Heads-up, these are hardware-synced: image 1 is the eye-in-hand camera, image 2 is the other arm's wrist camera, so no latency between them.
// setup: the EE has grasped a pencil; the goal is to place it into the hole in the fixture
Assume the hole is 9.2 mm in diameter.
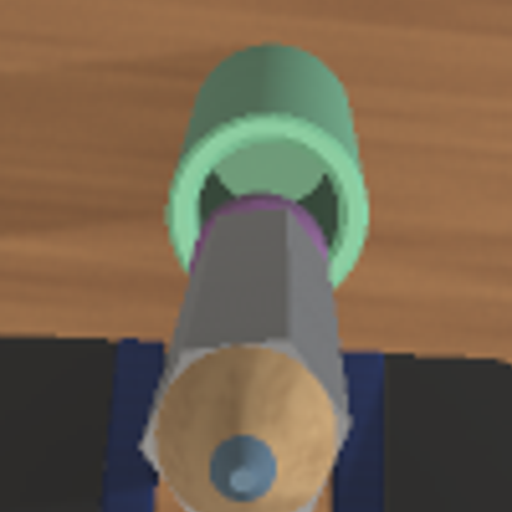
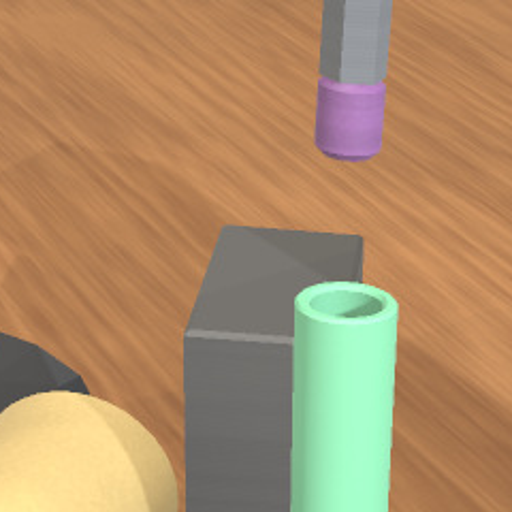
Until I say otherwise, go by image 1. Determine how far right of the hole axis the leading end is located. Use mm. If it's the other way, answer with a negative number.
-0.3
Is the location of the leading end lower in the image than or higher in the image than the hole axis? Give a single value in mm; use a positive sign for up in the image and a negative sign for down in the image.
-0.4
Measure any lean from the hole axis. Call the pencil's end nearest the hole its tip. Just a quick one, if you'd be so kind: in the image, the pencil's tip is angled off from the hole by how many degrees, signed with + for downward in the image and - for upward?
+3°
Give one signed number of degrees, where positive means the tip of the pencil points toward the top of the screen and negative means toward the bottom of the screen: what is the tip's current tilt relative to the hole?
-3
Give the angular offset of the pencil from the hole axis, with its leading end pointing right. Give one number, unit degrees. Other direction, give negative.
0
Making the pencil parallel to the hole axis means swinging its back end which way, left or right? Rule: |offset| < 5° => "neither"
neither
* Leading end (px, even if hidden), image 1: [260, 258]
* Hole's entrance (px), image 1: [267, 214]
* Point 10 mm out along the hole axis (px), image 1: [266, 233]
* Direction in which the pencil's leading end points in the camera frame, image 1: [-0.02, -0.01, 1.00]
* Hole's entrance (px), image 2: [346, 300]
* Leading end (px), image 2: [347, 153]
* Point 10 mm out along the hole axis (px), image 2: [349, 224]
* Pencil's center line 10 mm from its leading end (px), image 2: [353, 69]
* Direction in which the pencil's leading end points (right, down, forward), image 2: [-0.12, 0.85, 0.52]
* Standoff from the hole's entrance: 18.8 mm
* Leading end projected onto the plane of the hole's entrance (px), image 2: [342, 300]
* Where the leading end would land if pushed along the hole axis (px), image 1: [262, 221]
